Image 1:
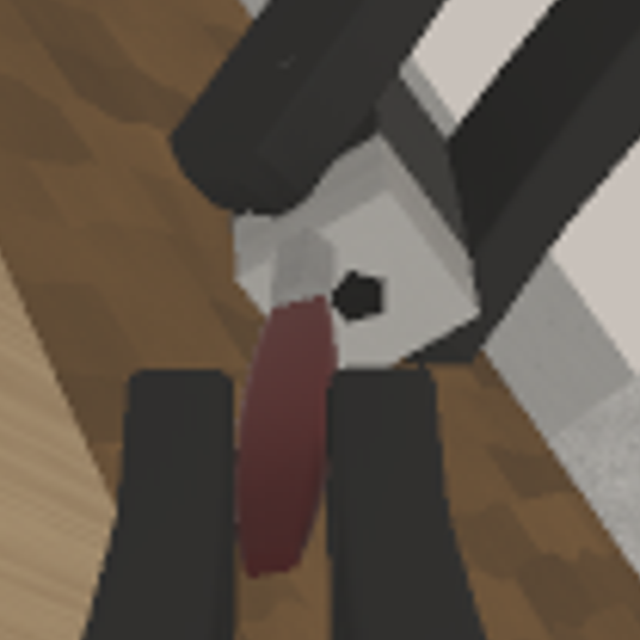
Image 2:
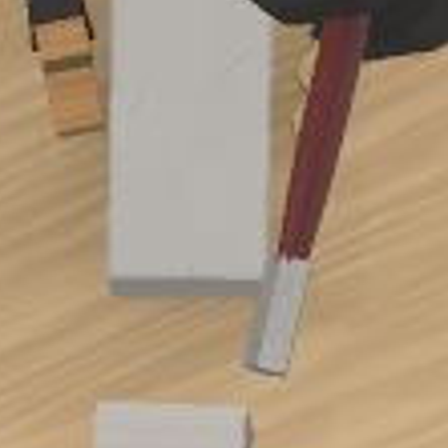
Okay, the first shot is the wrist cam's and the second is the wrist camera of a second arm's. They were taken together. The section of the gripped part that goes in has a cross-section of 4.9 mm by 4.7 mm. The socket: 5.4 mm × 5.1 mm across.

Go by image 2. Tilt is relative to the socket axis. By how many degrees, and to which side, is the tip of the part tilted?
10° to the left
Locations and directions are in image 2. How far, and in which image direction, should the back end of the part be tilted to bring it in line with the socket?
10° to the left
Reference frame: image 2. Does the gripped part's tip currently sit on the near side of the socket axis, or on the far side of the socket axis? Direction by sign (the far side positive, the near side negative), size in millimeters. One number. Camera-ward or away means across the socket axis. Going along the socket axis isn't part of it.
-1
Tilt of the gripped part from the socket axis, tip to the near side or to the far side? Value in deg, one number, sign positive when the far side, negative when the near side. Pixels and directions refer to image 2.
1
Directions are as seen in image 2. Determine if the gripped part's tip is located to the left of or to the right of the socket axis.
right
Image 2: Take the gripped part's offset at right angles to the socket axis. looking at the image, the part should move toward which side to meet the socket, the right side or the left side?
the left side
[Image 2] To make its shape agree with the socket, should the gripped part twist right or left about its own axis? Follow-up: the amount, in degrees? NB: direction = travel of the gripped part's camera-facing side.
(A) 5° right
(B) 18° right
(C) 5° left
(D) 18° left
B
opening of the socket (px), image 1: (358, 297)
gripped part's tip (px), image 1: (306, 253)
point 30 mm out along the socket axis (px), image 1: (382, 504)
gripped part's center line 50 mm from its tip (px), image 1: (272, 547)
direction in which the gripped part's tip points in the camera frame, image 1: [0.10, -0.49, 0.87]
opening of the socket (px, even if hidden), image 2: (178, 415)
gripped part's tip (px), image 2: (265, 371)
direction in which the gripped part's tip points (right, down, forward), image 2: [-0.23, 0.97, -0.03]
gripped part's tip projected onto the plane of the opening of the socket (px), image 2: (263, 418)
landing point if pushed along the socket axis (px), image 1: (304, 222)
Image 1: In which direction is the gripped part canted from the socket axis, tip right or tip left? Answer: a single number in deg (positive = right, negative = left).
4
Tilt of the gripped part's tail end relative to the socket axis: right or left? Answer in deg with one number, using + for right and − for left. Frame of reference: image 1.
-4
